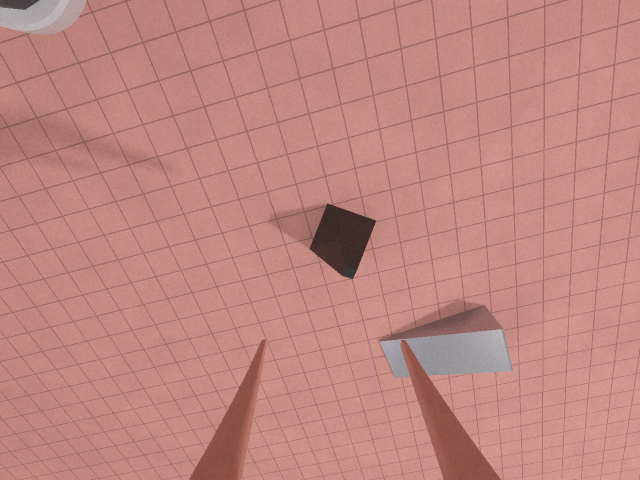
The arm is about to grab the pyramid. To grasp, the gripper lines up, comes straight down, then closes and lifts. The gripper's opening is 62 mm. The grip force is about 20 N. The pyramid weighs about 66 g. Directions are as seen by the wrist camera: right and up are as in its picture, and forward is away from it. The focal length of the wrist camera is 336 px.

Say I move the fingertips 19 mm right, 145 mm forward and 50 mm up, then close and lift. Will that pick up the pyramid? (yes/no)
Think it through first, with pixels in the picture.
Open fingertips: (313, 236) and (382, 237)
Their height above the table: 23 mm
Way in: clear.
The fingers overlap it by 51 mm from their tips.
Width at the pads: 39 mm
Once gripped, the pads press on it about 25° from head-on.
Weight: about 66 g
Center of mass: (344, 244), 8 mm horizontally from the middle of where it's gripped
The pads can hold that.
Answer: yes

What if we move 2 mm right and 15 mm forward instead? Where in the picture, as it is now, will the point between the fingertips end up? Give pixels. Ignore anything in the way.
(335, 333)

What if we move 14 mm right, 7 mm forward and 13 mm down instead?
(361, 364)

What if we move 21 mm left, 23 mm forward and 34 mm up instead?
(293, 264)

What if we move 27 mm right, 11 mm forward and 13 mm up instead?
(386, 309)
